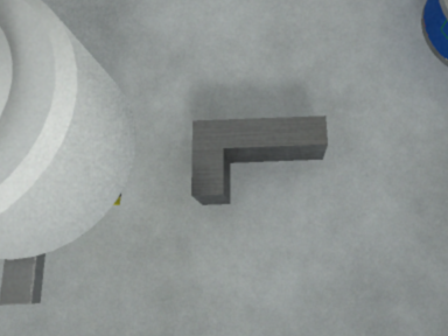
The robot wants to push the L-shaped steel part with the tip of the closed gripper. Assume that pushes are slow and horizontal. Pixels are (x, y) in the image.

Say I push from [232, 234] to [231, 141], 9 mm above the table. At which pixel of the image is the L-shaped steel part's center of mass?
[249, 150]

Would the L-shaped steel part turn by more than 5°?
Yes
